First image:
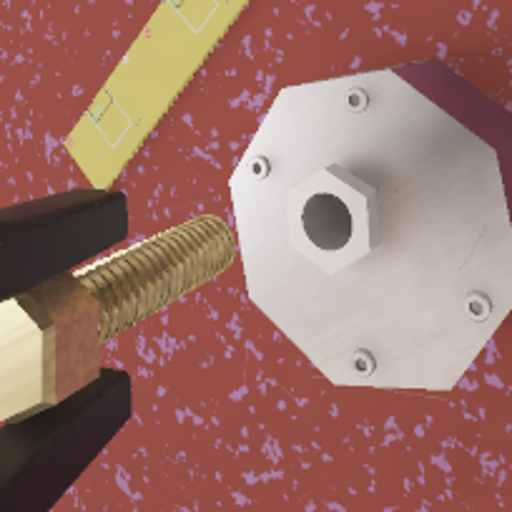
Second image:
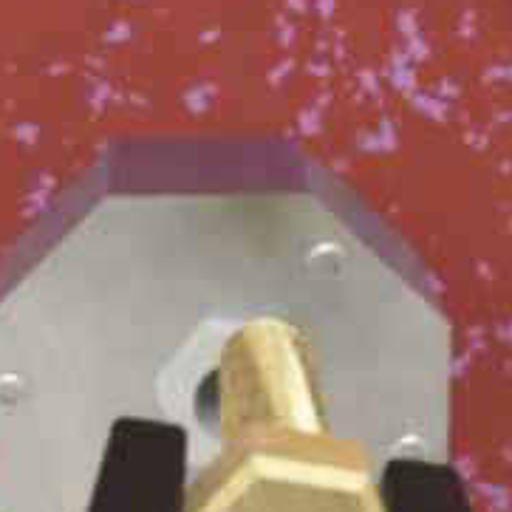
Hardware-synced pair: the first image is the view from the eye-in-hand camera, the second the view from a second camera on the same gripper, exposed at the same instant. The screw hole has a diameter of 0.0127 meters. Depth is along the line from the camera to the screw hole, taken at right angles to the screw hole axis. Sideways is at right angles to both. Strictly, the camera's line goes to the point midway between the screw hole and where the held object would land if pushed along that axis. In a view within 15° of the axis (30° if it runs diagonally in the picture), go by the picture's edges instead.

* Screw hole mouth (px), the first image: (326, 221)
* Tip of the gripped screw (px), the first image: (212, 242)
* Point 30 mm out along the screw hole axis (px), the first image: (246, 271)
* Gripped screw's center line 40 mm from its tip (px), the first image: (42, 331)
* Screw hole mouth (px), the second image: (238, 403)
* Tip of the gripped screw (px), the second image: (265, 362)
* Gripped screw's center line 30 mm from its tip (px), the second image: (280, 477)
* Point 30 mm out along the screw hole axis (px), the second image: (247, 509)
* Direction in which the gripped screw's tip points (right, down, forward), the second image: [0.01, -0.27, 0.96]
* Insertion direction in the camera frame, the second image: [0.01, -0.27, 0.96]
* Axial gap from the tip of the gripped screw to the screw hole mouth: 20.3 mm
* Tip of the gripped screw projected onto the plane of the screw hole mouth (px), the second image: (258, 303)
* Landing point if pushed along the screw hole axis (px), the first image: (269, 213)
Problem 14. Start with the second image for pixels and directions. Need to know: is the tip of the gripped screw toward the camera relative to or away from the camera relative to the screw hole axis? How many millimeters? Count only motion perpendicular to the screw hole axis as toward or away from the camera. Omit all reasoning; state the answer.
Toward, 14.5 mm
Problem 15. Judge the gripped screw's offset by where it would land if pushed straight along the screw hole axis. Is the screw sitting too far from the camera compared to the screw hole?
No
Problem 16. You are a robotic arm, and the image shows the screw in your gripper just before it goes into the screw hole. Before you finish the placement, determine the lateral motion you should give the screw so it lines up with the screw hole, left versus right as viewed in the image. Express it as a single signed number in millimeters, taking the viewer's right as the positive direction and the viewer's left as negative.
-4.0 mm
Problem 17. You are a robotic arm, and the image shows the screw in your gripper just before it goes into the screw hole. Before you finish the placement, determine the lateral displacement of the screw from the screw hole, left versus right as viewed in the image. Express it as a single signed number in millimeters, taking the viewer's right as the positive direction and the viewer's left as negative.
+4.0 mm
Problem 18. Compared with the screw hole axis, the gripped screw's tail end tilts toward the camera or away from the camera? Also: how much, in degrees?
0°
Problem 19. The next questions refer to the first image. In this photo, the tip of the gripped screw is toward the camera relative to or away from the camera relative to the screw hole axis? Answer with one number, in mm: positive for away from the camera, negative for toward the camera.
12.9
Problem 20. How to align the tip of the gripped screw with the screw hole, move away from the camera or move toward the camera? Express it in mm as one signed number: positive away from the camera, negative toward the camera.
-12.9
